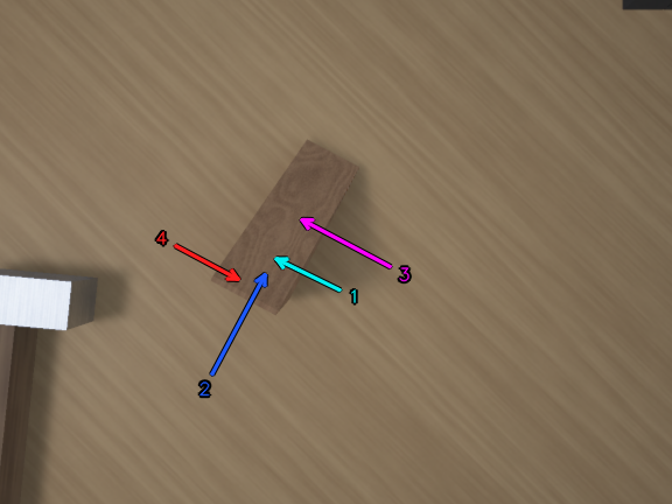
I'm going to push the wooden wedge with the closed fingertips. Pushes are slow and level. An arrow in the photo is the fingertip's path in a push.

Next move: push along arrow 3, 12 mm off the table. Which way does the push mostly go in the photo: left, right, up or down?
left

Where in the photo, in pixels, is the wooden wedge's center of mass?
(284, 239)

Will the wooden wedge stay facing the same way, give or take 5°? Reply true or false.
false
